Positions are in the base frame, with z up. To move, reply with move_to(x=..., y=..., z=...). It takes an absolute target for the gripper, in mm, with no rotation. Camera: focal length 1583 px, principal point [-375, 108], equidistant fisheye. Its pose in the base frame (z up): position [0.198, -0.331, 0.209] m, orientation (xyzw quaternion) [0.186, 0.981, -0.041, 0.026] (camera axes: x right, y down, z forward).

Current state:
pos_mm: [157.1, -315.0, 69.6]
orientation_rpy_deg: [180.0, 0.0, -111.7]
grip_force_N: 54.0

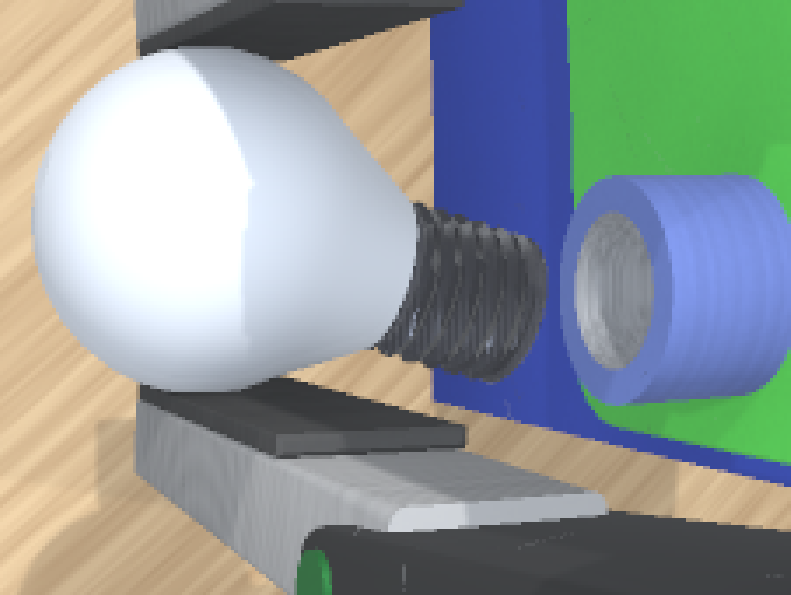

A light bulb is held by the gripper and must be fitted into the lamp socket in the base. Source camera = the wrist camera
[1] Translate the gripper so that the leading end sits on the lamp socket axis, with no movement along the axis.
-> move_to(x=156.6, y=-316.3, z=70.0)
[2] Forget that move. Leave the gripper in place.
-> move_to(x=157.1, y=-315.0, z=69.6)
